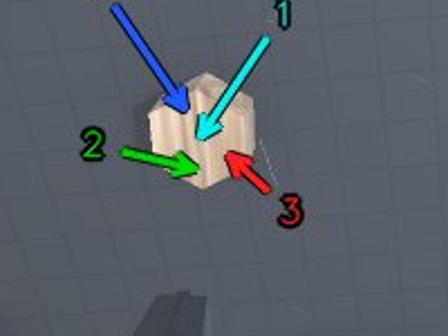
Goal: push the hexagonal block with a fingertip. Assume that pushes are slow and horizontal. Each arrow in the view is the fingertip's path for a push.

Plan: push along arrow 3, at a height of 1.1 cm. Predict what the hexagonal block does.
It slides along with almost no turn.
